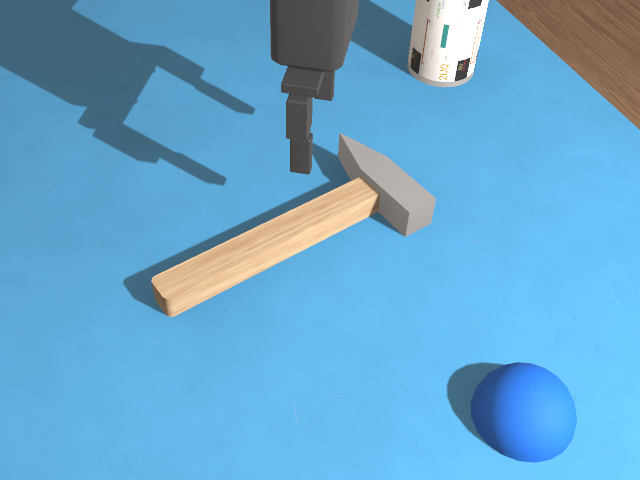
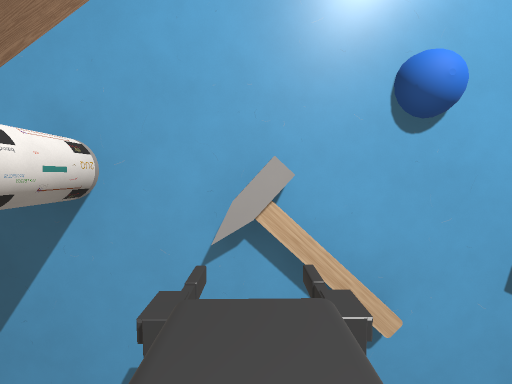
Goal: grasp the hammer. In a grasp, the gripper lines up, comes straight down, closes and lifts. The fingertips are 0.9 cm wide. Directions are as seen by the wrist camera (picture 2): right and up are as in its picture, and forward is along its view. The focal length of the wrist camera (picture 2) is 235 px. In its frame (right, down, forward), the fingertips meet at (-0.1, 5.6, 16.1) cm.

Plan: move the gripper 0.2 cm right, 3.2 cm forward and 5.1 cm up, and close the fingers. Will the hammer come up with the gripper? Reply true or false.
true

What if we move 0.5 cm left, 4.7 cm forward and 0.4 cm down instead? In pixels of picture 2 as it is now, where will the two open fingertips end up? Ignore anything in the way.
(212, 259) and (286, 258)
